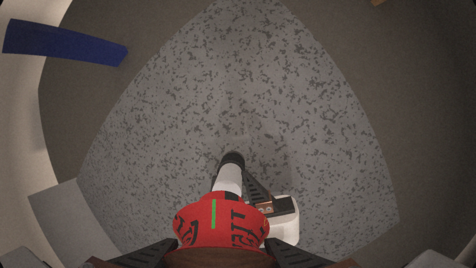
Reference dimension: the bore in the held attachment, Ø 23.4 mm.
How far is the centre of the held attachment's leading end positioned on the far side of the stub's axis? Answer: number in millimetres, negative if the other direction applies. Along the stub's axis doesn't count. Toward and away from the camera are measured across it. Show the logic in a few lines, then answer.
Leading end at (221,208), stub at (226,193)
Gap along the axis ≈ 27.9 mm
Pushed straight on, it lands at (226,188)
Its miss has a component of 4.8 px nearer to the camera
Scale that way ≈ 1.13 px/mm
Offset = 4.8 / 1.13 = 4.2 mm
Answer: -4.2

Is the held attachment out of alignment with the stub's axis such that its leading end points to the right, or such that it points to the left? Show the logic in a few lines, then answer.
Leading end at (221,208)
30 mm back along its center line: (220,249)
If it were straight, that would be at (213,242)
The difference has a component of 8.2 px to the right
At about 2.13 px/mm, that's 8.2 / 2.13 = 3.8 mm
Its back end leans asin(3.8 / 30) = 7° that way, so its leading end points to the left
Answer: left

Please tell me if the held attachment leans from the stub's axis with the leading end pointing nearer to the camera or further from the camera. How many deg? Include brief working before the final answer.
If it were straight, the held attachment would be seen about 35° from end-on
It's seen about 45° from end-on
Its back end leans 45 - 35 = 10° further from the camera, so its leading end points nearer to the camera
Answer: 10° nearer

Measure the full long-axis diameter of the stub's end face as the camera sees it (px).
30

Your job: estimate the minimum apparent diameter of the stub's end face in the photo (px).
25

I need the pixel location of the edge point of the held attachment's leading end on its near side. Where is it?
(226,190)

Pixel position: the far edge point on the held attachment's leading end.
(217,223)

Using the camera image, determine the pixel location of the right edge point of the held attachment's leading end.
(245,211)

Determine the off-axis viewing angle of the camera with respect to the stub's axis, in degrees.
29

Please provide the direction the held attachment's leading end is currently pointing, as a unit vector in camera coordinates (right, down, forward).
[-0.05, -0.33, 0.94]

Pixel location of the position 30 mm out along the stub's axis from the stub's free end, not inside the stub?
(221,216)

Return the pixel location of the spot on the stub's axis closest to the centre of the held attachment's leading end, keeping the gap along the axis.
(222,214)
